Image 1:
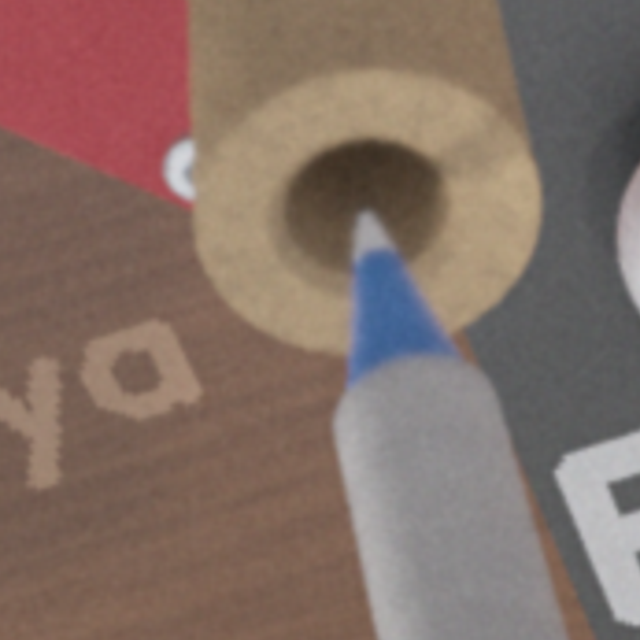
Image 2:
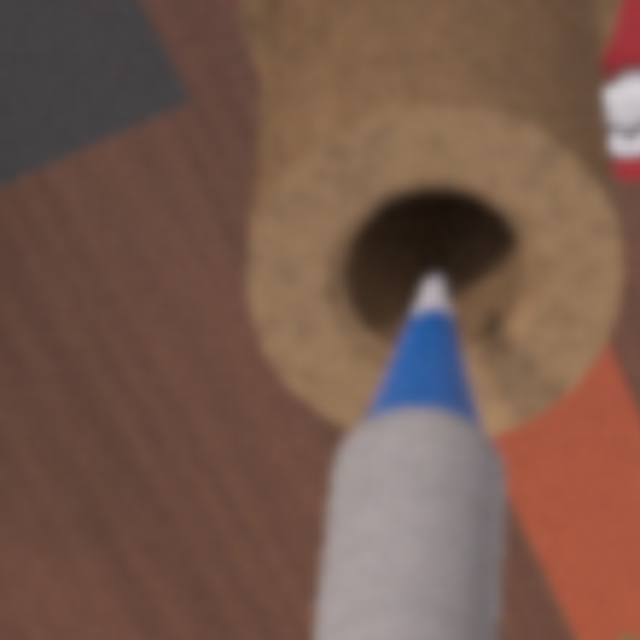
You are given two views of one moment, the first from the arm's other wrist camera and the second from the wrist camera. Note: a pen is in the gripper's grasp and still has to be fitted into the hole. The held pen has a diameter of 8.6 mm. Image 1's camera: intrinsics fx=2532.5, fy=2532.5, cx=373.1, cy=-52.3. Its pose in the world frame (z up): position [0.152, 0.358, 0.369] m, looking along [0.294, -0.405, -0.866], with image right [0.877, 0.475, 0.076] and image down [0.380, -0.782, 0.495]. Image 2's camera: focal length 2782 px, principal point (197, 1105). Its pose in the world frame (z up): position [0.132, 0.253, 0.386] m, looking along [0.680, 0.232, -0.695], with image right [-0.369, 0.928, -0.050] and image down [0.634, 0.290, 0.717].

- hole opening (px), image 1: (368, 217)
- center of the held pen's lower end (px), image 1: (365, 218)
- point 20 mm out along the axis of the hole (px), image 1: (397, 448)
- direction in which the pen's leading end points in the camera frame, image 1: [-0.16, -0.54, 0.82]
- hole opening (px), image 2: (434, 283)
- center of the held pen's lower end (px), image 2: (435, 282)
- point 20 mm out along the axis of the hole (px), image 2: (438, 494)
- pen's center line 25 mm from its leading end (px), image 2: (409, 592)
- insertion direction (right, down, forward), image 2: [0.05, -0.72, 0.70]
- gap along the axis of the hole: 0.2 mm
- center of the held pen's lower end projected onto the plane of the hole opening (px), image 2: (435, 280)
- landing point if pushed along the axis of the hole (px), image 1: (365, 216)
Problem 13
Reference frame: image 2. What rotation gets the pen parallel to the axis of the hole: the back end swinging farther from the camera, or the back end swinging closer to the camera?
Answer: closer
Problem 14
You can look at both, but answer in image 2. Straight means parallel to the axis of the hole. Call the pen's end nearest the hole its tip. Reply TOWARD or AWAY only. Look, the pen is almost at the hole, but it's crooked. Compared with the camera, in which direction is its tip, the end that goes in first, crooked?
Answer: TOWARD
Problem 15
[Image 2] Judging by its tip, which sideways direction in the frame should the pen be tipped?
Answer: Left
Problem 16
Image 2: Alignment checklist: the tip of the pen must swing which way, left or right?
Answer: left
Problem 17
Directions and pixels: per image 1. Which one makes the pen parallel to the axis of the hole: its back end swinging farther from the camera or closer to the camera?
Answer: closer
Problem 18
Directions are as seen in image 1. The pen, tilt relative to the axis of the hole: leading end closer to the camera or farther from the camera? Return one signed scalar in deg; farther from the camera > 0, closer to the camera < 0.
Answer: -4
